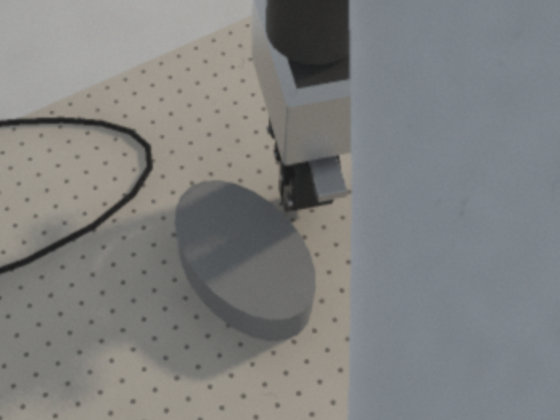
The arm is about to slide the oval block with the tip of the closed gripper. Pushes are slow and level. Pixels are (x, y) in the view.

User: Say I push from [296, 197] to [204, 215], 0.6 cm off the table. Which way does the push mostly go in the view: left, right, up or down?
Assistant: left

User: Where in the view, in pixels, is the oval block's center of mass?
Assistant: [243, 259]

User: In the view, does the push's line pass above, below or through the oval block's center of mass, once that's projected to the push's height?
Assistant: Above it

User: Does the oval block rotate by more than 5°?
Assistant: Yes
